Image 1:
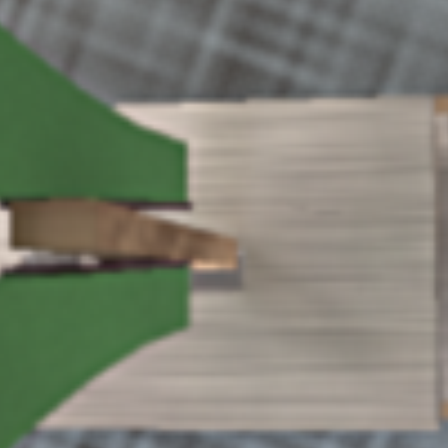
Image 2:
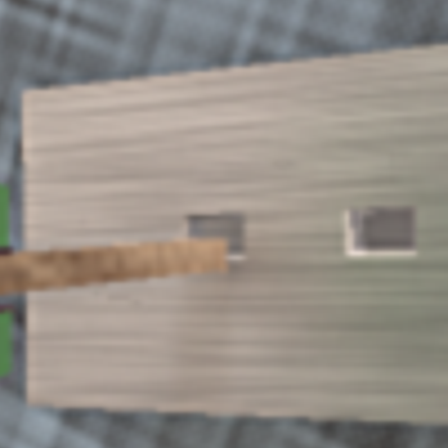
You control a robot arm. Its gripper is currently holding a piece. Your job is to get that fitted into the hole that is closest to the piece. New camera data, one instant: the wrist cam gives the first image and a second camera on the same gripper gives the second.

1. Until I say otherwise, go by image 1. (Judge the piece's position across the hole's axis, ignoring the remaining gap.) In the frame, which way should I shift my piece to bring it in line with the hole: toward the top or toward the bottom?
bottom
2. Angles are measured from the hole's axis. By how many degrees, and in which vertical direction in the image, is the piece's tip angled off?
2.7° down
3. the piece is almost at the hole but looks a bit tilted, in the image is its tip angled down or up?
its tip is angled down.
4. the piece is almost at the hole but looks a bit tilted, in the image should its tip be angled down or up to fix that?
its tip should be angled up.
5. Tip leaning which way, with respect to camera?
Away from the camera.
